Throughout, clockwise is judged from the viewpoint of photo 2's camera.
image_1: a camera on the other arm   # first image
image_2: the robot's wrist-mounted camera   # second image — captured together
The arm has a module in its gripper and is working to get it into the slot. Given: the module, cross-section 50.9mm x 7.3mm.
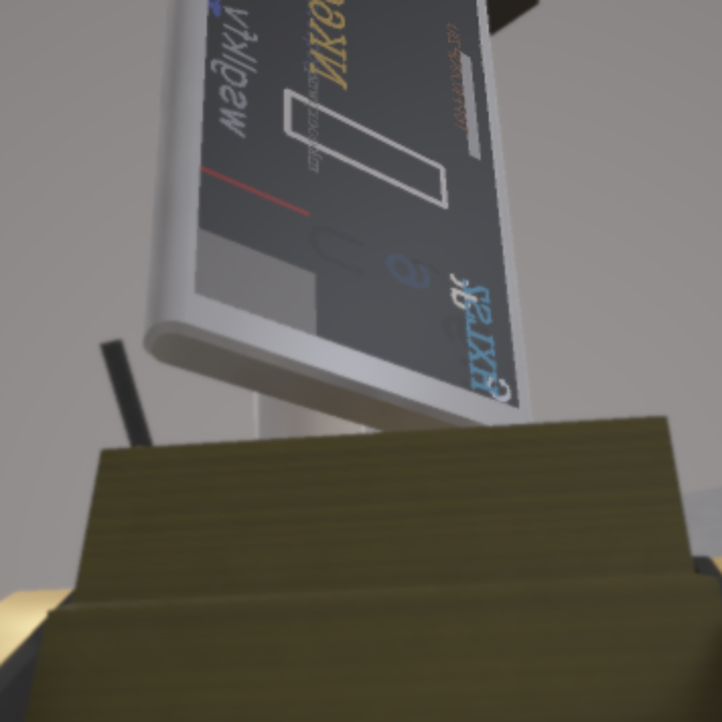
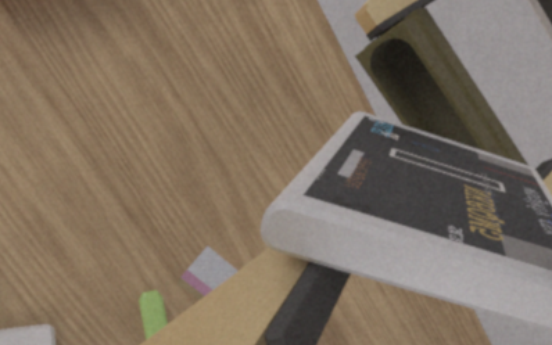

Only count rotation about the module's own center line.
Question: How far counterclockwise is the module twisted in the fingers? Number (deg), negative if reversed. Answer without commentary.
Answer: -23
